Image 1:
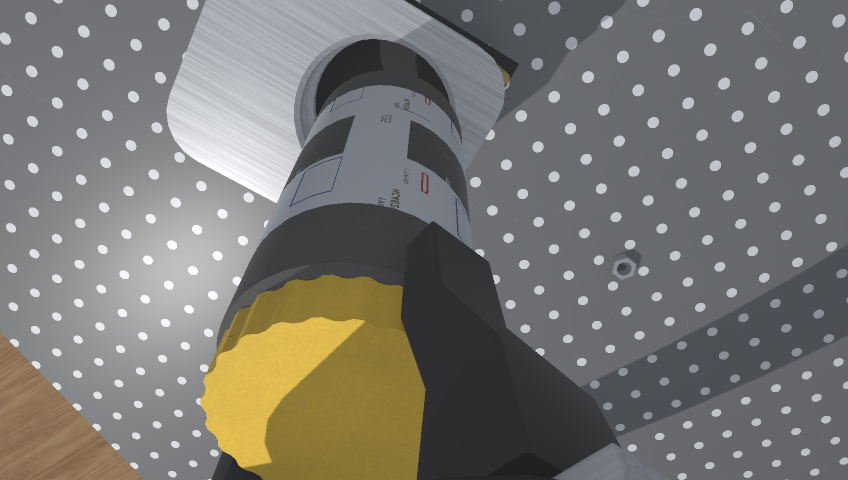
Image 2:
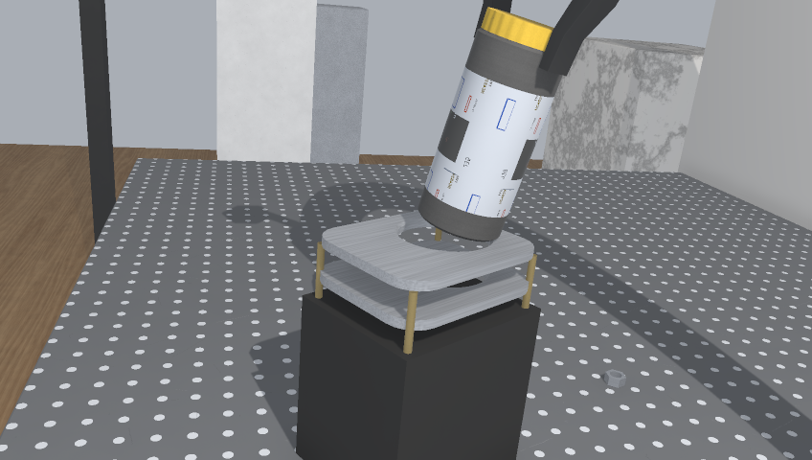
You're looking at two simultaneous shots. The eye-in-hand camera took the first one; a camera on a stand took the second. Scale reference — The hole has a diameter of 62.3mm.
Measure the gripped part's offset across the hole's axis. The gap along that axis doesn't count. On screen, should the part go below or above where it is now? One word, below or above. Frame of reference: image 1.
above

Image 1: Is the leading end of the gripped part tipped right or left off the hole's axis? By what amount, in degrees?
left, 1 degree

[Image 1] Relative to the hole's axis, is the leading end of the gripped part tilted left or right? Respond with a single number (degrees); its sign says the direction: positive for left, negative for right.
1

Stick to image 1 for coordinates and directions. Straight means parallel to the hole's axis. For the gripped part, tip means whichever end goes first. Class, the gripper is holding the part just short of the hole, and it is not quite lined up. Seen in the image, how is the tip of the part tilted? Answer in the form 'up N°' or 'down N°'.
up 13°
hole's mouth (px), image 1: (374, 120)
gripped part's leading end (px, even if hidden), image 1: (388, 141)
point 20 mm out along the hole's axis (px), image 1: (368, 129)
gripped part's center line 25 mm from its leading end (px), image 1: (384, 170)
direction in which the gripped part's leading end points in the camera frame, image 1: [0.02, -0.56, 0.83]
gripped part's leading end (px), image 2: (458, 222)
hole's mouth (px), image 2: (444, 233)
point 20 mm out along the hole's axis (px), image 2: (447, 204)
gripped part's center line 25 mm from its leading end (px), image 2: (470, 188)
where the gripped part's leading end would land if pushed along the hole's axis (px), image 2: (456, 232)
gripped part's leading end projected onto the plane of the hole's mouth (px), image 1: (390, 138)

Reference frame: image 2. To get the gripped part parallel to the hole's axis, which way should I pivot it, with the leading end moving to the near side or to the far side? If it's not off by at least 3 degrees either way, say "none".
none

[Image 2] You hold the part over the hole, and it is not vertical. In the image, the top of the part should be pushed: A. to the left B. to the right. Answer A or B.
A

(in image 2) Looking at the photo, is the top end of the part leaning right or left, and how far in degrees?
Right, 13°
